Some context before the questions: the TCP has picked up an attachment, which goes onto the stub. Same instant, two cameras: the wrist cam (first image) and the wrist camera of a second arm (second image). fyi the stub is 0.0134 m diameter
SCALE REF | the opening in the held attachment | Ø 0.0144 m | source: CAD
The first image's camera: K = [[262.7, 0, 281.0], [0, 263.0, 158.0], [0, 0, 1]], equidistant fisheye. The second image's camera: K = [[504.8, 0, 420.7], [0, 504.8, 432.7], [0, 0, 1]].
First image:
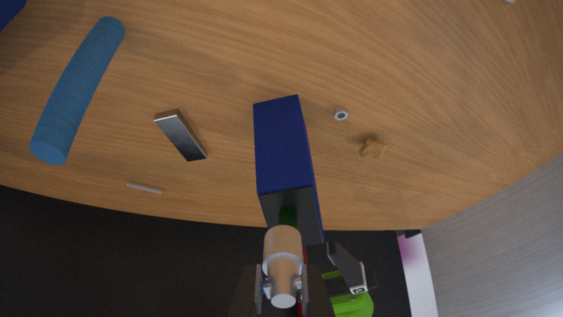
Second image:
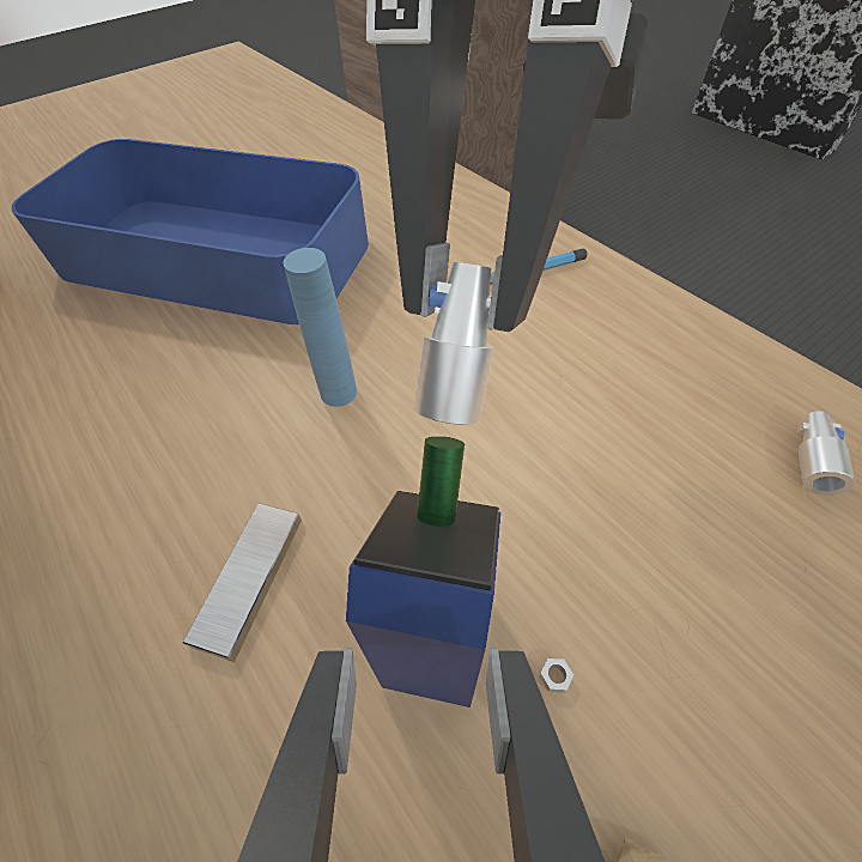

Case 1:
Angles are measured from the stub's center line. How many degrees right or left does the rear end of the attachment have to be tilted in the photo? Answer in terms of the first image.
3° left.

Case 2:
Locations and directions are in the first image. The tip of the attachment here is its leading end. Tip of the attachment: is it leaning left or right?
Left.

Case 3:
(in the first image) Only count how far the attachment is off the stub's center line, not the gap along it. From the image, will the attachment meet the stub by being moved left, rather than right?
No

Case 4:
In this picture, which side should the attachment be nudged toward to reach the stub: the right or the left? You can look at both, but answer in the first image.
It should be nudged toward the right.

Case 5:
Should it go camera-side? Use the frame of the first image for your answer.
No.

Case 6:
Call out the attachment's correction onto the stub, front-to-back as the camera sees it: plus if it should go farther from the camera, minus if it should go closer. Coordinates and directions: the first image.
+3.9 mm

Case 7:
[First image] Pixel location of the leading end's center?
[282, 239]

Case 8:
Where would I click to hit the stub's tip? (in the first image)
[286, 235]

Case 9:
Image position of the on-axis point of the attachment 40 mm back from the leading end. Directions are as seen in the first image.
[283, 289]

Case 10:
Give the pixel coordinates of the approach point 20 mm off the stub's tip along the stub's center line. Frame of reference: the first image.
[285, 256]

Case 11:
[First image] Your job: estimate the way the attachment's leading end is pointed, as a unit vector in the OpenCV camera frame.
[0.00, -0.37, 0.93]

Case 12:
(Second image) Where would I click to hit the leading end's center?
[446, 414]

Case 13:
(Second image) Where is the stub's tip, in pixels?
[444, 442]

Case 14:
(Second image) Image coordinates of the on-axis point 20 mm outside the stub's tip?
[451, 382]

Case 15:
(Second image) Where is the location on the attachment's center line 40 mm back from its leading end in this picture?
[467, 291]

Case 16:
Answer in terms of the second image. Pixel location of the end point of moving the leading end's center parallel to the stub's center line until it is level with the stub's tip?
[443, 438]

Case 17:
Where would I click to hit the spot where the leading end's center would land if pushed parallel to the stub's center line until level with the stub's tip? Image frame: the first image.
[283, 230]

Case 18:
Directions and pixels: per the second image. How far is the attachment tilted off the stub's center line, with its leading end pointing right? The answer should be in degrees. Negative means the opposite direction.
-3
